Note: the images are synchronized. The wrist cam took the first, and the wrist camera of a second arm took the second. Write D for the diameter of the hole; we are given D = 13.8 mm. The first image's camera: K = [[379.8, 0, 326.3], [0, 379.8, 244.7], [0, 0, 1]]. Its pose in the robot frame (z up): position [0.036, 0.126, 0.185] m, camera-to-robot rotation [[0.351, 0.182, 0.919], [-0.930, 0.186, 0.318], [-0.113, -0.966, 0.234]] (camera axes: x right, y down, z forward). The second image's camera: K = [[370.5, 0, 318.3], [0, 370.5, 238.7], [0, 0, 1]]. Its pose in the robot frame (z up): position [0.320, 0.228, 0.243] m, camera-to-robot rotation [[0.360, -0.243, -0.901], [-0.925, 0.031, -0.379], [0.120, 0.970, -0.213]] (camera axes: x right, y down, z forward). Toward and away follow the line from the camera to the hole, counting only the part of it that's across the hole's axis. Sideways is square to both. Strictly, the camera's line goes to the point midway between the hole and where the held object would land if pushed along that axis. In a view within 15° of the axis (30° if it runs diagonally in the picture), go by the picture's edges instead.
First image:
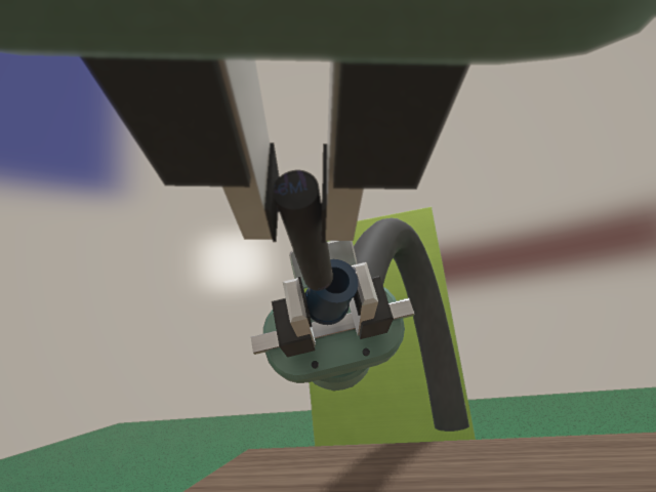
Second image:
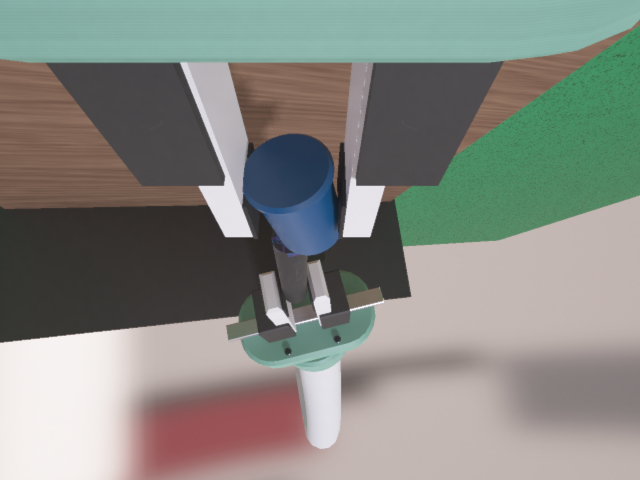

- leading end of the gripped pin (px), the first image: (318, 276)
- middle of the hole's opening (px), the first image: (335, 280)
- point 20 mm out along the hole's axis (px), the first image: (342, 262)
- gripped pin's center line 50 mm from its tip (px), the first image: (304, 224)
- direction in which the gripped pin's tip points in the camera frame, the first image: [0.07, 0.42, 0.91]
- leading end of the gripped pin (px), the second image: (289, 236)
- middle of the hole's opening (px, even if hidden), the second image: (310, 224)
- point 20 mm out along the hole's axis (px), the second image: (320, 247)
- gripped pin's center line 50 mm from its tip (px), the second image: (293, 279)
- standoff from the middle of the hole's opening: 9 mm
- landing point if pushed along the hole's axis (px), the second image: (283, 226)
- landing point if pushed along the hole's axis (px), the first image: (315, 284)
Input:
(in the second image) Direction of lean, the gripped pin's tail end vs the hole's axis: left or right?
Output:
left
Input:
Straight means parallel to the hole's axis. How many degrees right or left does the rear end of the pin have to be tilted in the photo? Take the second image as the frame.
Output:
11° right.
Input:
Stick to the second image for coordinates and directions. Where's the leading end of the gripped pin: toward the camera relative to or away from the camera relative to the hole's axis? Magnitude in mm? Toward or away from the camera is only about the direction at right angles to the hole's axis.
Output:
away, 5 mm
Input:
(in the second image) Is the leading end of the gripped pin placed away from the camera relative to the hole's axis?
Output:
yes
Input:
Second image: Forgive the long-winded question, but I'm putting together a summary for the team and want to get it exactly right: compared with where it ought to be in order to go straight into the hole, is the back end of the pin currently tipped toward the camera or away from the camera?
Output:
Away
